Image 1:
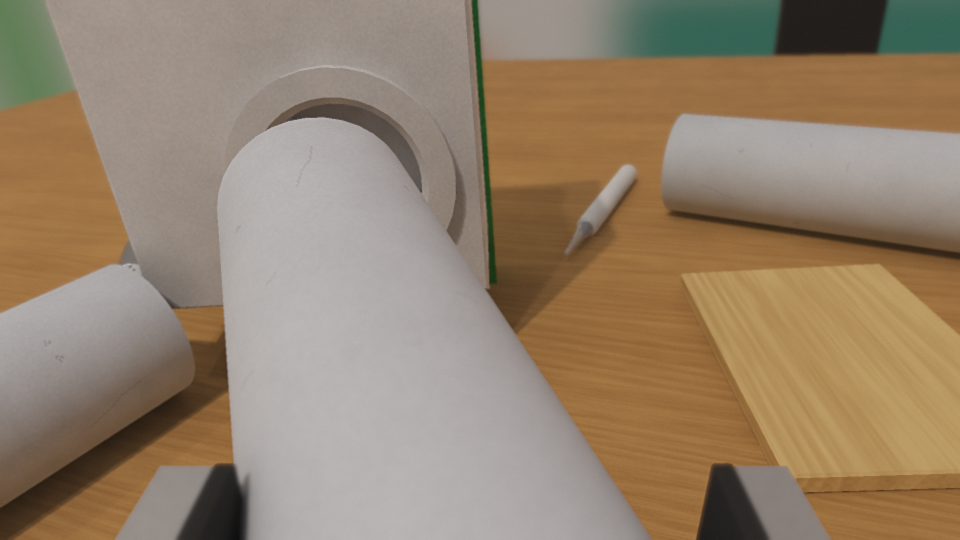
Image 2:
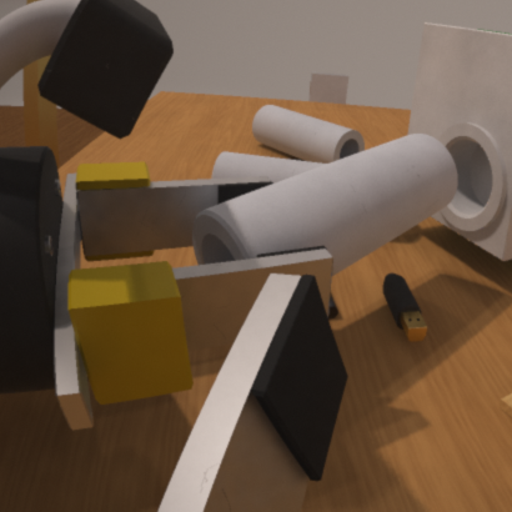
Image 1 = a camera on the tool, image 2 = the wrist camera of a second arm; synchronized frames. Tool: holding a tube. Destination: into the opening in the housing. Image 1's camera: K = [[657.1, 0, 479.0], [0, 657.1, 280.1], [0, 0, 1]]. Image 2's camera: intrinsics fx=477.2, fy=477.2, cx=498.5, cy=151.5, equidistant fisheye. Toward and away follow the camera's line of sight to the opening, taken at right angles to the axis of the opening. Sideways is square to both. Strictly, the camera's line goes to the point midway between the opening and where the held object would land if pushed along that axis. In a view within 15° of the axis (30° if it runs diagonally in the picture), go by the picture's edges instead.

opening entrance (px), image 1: [341, 186]
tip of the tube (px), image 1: [318, 210]
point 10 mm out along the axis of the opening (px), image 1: [333, 201]
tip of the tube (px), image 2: [423, 173]
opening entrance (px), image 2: [463, 177]
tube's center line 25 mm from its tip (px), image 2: [389, 188]
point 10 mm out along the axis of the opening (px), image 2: [448, 178]
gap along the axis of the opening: 27 mm
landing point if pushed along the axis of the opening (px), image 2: [466, 169]
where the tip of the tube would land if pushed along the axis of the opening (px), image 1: [343, 166]
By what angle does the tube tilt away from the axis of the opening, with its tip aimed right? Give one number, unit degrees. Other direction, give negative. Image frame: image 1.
-19
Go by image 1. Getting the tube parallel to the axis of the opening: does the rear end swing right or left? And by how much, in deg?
19 degrees left
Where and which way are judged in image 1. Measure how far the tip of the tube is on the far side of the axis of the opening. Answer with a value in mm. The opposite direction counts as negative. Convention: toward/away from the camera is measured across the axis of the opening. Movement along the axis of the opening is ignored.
-5
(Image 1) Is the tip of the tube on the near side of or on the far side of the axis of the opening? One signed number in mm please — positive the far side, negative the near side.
-5
